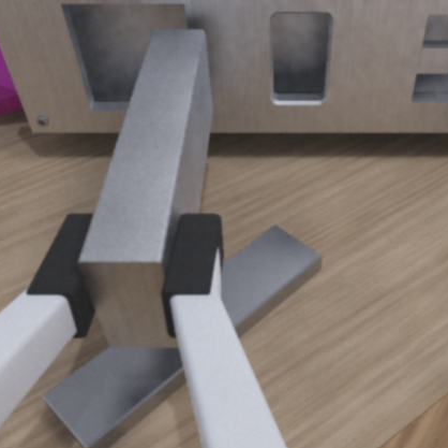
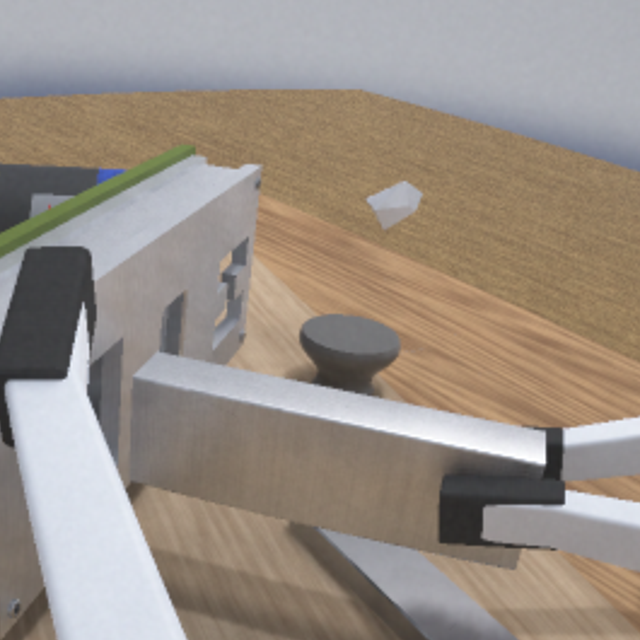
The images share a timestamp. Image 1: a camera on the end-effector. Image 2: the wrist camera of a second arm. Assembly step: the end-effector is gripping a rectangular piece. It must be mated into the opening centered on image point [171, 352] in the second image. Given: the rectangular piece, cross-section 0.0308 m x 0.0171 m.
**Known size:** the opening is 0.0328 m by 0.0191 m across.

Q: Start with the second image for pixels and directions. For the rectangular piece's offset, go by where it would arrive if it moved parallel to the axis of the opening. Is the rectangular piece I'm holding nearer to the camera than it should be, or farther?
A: It's nearer than it should be.
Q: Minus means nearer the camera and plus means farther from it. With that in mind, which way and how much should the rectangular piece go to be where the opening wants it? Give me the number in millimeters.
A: +35 mm
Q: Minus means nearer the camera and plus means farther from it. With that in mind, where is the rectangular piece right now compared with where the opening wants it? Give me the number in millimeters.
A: -35 mm
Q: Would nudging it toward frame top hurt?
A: No
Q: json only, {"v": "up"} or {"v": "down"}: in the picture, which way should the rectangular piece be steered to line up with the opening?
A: {"v": "up"}
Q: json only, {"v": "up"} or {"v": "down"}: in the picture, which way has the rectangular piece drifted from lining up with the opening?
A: {"v": "down"}
